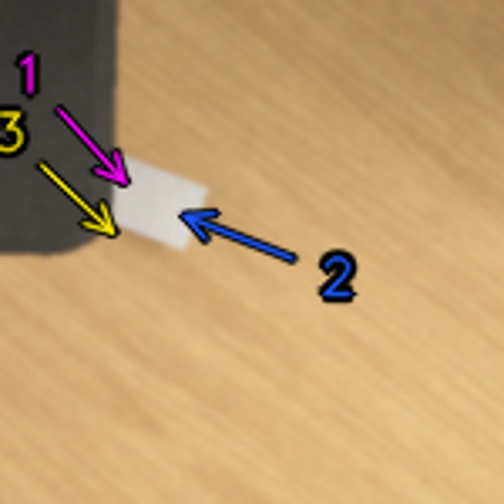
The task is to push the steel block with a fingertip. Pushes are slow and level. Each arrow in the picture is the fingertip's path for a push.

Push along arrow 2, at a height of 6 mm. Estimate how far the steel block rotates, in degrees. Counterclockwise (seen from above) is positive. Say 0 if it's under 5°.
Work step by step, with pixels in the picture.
The push goes from [292, 258] to [185, 216].
In the picture, it goes mostly left.
The center of mass is at [141, 198].
The push's line passes through the center of mass.
Pushing left, through the center of mass, slides it with almost no turn.
Answer: 0
